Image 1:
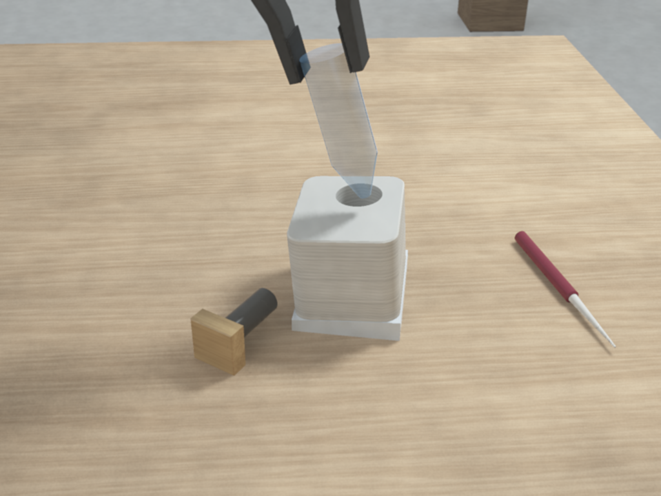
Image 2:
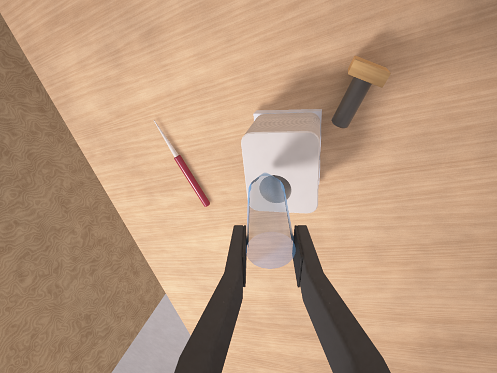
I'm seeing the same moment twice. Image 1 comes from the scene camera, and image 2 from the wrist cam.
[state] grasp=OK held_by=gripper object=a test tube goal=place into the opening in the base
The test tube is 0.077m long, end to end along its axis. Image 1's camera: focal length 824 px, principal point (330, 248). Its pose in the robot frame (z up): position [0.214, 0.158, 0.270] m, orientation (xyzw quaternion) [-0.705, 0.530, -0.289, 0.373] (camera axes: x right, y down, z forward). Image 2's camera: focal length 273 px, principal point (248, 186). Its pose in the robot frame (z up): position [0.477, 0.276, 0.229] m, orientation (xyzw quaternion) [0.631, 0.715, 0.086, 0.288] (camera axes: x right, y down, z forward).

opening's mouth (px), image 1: (358, 194)
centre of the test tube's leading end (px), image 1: (364, 195)
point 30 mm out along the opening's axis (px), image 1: (356, 144)
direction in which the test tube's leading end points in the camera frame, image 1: [0.27, 0.84, 0.48]
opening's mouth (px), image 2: (275, 189)
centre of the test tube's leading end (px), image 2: (265, 176)
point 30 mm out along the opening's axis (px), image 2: (268, 211)
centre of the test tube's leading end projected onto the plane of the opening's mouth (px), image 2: (267, 170)
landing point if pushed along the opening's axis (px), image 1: (365, 210)

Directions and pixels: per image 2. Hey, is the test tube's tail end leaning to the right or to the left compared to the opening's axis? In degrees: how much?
12° right

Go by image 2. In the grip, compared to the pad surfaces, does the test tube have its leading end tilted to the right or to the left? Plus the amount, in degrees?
0°

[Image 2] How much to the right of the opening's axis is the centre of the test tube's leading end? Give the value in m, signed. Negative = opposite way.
-0.0104

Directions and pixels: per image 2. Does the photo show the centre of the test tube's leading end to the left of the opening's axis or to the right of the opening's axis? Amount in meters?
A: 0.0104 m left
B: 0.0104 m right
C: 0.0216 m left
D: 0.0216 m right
A

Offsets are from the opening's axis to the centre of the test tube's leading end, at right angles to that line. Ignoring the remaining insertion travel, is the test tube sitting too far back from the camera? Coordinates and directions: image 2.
No.

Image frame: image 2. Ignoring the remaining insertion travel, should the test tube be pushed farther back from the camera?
Yes.
